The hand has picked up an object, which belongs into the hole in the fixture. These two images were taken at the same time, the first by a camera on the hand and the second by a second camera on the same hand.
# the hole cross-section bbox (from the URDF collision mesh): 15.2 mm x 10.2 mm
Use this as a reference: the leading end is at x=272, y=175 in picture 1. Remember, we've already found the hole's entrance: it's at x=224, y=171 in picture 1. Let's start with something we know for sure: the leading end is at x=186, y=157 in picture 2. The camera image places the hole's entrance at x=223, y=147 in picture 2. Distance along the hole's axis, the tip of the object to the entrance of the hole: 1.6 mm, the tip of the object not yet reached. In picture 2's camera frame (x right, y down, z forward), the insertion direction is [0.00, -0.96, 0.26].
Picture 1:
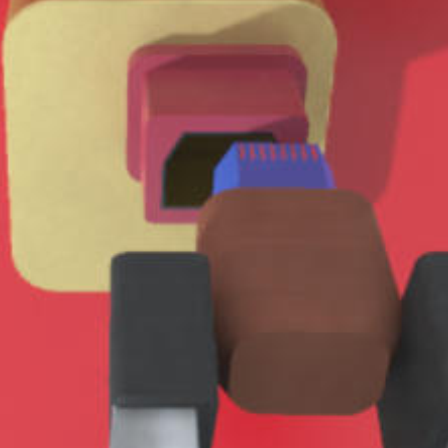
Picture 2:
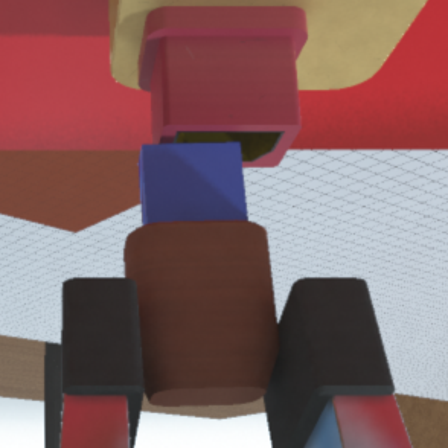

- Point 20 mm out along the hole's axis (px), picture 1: x=241, y=254
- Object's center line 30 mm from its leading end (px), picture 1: x=299, y=327
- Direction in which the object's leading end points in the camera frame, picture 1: [0.03, -0.60, 0.80]
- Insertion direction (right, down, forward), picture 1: [0.00, -0.55, 0.84]
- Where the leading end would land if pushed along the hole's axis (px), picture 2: x=185, y=148
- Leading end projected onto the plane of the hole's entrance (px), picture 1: x=270, y=169
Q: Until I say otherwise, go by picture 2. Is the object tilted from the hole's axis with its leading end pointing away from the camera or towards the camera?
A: Away
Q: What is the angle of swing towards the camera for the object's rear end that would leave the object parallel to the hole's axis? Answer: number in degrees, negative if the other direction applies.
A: -4
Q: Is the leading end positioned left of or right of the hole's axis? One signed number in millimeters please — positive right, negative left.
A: -5.7
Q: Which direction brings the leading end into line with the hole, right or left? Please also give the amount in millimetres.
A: Right, 5.7 mm
